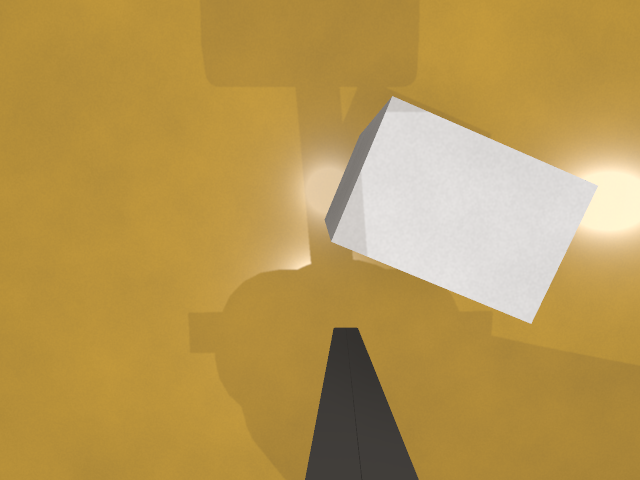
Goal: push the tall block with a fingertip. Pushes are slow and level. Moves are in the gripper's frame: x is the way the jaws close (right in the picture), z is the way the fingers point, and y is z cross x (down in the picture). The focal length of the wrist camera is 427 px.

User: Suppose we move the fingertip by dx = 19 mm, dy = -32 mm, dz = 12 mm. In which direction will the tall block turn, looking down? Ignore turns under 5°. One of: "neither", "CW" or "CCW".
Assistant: neither
